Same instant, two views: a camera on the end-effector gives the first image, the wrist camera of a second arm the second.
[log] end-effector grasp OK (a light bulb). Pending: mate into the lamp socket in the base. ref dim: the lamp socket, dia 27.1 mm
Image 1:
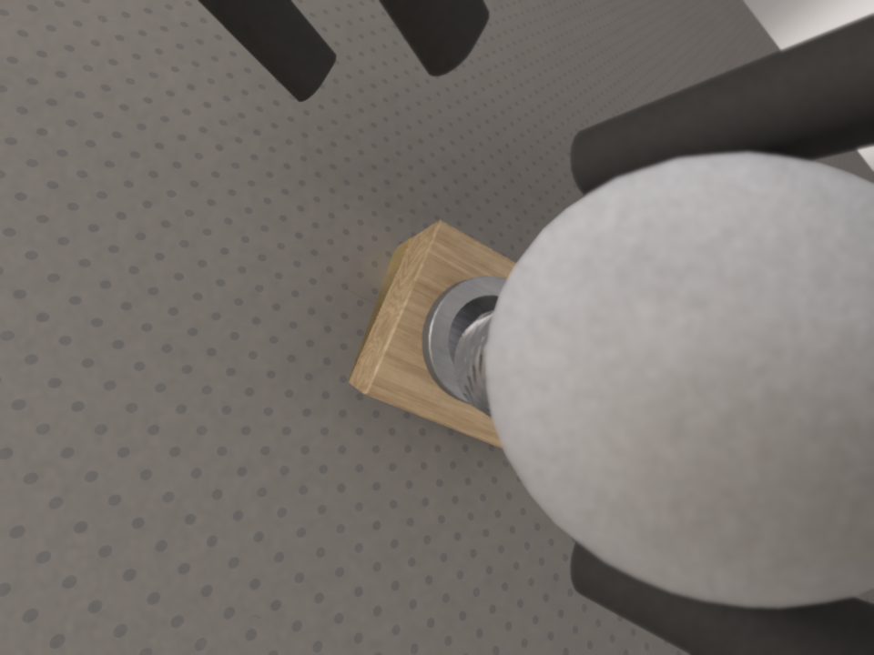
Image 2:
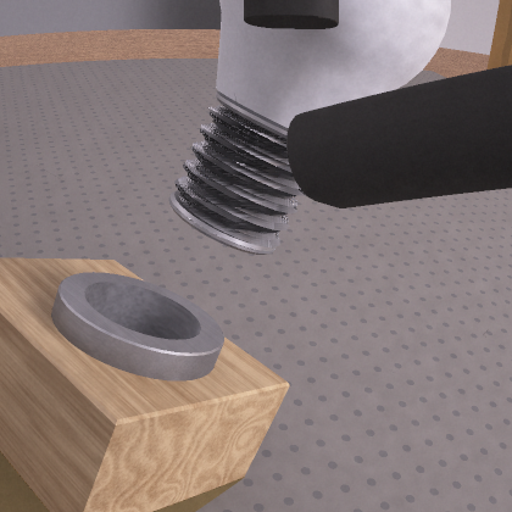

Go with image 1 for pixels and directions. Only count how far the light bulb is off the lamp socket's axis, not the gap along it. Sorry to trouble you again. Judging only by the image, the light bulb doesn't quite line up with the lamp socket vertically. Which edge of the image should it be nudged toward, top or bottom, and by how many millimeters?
Top, 5.4 mm
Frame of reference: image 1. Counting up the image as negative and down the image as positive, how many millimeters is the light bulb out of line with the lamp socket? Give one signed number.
+5.4 mm
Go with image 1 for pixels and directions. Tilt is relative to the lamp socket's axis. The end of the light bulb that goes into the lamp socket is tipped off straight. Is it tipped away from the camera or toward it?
away
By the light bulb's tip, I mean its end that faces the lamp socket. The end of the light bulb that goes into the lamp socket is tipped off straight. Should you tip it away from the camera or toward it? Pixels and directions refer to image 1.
toward
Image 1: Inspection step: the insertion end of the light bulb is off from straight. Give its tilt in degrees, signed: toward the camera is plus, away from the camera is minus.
-7°
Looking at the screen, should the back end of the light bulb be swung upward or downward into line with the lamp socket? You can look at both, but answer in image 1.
downward
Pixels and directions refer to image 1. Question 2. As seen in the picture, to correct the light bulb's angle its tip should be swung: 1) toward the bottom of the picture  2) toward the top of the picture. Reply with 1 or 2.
2
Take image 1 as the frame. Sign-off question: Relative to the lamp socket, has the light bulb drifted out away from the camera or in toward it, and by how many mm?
In toward the camera, 8.3 mm
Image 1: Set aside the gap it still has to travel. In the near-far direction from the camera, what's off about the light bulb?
It's too near the camera.
